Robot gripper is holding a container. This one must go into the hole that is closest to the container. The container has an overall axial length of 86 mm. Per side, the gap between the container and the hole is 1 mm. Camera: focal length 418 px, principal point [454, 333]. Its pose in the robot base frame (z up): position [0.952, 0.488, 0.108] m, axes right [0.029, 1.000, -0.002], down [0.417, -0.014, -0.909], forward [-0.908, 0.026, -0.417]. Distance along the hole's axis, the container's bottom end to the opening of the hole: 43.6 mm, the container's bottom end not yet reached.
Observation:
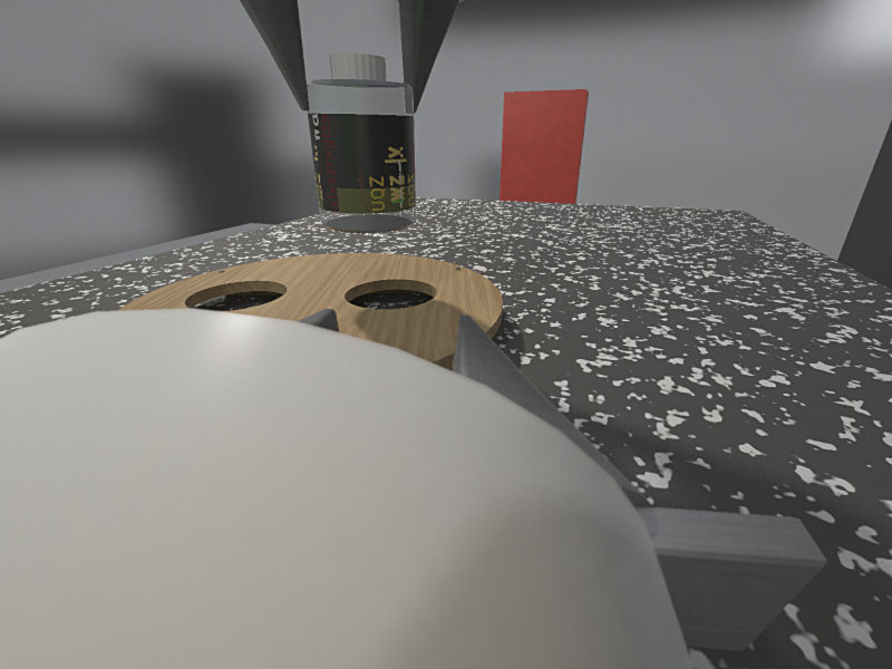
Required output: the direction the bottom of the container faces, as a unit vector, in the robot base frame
[-0.04, -0.02, -1.00]
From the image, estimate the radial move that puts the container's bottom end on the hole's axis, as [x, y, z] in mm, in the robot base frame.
[5.2, 11.1, 0.0]
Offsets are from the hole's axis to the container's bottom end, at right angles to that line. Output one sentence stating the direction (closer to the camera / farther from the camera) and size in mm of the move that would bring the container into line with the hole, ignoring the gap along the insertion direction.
Move it 6.7 mm closer to the camera.
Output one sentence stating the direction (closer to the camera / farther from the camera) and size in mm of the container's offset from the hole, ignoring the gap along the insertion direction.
The container is 6.7 mm farther from the camera.
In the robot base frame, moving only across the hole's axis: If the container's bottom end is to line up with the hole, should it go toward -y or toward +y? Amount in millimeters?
+y, 11.1 mm
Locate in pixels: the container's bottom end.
[369, 223]
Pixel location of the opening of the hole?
[391, 292]
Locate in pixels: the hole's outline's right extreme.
[436, 290]
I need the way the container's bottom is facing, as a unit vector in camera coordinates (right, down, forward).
[-0.02, 0.89, 0.45]
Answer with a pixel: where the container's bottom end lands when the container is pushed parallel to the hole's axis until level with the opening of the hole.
[375, 290]
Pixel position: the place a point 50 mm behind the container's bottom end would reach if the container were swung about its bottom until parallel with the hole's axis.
[362, 133]
